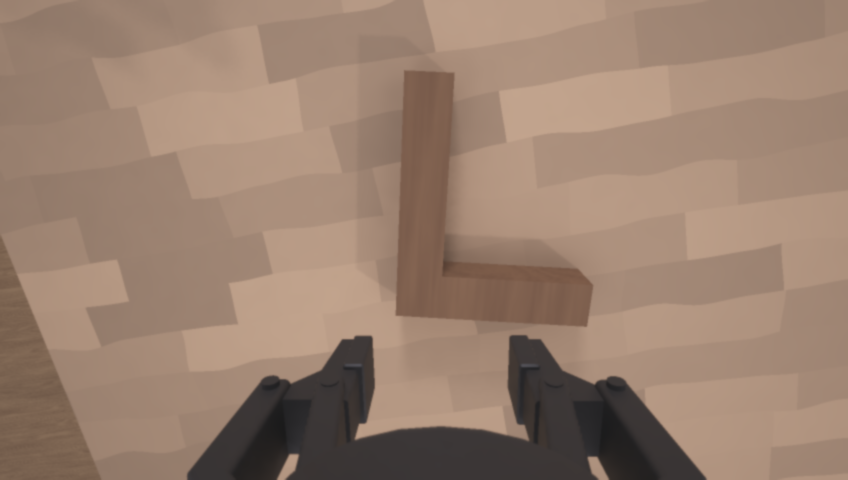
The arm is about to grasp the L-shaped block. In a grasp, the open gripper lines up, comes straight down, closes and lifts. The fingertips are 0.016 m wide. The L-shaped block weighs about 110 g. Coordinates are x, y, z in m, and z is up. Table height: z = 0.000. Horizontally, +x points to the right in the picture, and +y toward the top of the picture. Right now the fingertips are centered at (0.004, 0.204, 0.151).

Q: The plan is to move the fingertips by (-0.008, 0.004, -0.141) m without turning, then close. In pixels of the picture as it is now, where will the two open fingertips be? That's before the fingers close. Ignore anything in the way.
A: (392, 238) and (461, 237)

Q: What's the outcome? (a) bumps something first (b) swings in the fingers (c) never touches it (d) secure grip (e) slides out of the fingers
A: d

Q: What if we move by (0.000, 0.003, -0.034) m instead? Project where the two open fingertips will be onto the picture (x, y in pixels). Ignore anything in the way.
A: (386, 309) and (495, 308)

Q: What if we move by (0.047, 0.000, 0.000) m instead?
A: (525, 364) and (662, 365)
